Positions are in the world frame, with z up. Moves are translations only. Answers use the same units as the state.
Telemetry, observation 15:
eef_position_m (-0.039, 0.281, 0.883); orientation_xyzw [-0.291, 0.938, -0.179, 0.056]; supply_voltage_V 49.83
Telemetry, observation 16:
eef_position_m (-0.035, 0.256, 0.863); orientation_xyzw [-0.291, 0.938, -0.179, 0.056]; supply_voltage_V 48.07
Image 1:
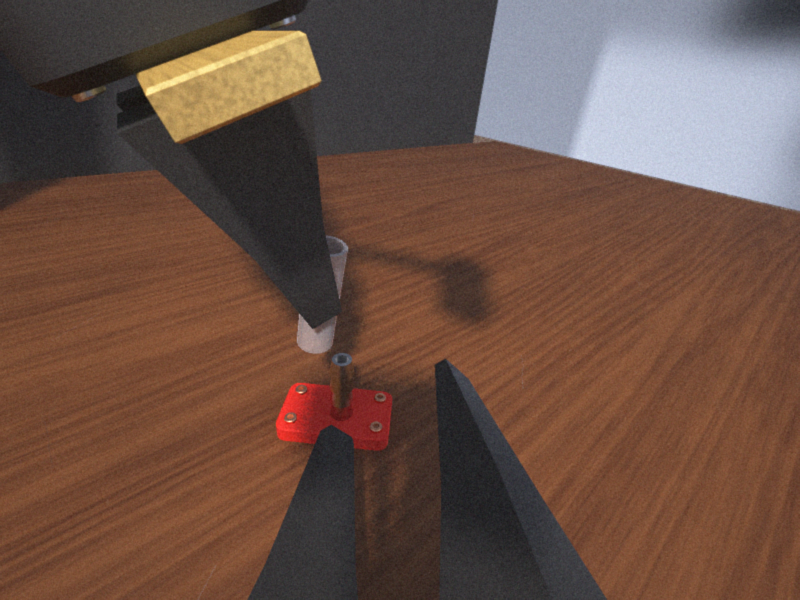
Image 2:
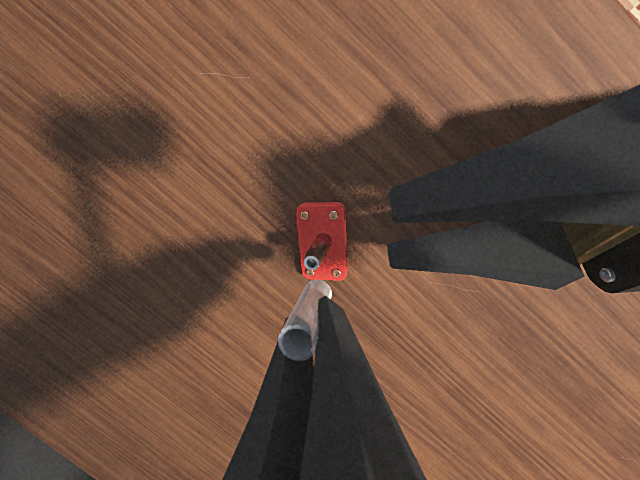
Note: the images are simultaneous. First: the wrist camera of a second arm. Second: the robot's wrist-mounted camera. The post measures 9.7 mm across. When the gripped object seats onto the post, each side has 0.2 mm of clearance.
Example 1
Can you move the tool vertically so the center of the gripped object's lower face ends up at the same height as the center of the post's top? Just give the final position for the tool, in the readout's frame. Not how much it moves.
(-0.035, 0.256, 0.852)
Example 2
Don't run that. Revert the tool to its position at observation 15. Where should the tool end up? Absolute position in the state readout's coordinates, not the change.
(-0.039, 0.281, 0.883)
